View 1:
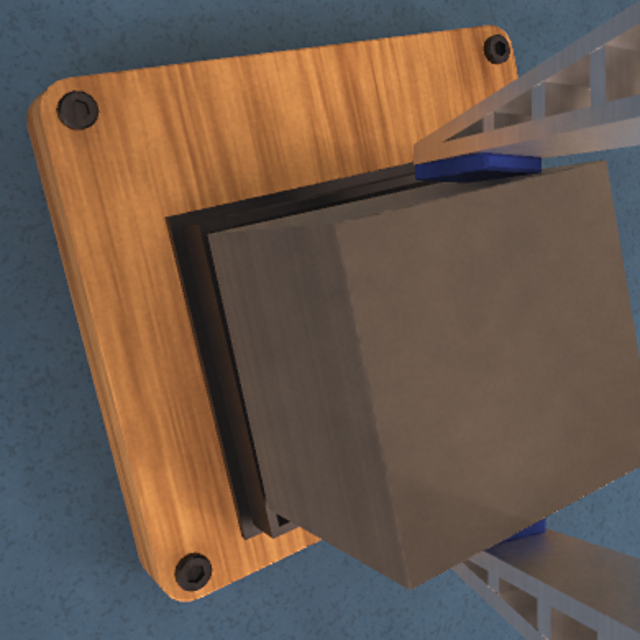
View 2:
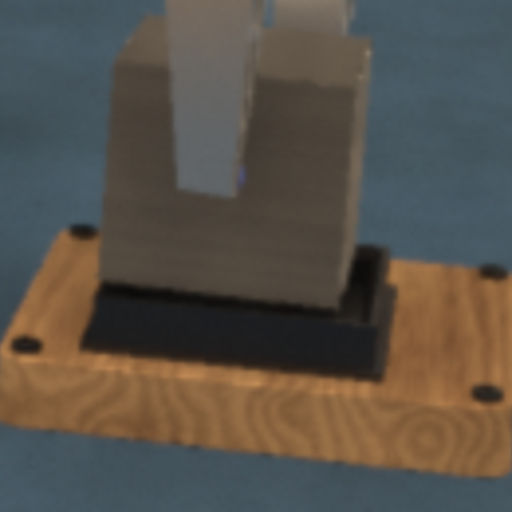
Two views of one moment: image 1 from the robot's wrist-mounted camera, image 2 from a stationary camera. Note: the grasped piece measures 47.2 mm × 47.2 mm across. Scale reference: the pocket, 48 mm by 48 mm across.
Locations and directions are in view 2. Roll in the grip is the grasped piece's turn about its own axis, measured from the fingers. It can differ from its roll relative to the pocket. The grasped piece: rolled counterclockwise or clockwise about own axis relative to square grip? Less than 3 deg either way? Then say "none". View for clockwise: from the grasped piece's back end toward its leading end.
Counterclockwise
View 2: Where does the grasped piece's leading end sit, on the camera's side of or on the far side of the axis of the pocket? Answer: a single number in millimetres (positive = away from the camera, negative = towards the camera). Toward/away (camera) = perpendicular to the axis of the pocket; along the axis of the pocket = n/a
2
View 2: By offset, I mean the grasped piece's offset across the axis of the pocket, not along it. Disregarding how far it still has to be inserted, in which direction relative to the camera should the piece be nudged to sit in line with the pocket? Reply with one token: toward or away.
toward
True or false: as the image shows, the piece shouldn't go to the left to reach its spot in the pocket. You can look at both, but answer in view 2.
True
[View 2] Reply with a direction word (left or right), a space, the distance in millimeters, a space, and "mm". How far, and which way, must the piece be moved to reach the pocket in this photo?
right 4 mm
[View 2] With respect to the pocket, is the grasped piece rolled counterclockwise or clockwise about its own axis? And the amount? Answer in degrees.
1 deg clockwise
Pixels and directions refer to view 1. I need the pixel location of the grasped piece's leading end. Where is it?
(359, 334)
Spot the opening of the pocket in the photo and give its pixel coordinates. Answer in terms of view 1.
(375, 337)
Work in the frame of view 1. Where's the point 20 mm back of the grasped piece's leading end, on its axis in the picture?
(421, 343)
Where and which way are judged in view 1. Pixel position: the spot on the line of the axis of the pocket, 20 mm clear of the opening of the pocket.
(437, 348)
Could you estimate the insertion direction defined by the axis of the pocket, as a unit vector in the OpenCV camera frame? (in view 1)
[-0.55, 0.00, 0.84]
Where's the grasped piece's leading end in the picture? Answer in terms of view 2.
(229, 262)
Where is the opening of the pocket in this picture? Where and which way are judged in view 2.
(246, 271)
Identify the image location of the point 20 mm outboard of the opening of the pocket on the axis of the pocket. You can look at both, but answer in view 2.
(253, 173)
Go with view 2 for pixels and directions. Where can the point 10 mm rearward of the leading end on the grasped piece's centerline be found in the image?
(233, 213)
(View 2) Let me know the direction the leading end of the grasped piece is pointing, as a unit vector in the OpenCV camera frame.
[-0.07, 0.99, 0.08]
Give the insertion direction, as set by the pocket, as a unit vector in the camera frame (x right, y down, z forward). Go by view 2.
[-0.05, 0.99, 0.10]
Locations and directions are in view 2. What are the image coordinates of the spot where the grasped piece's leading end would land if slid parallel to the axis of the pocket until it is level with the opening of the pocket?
(229, 266)
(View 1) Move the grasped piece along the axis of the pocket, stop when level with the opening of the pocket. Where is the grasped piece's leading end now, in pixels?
(356, 334)
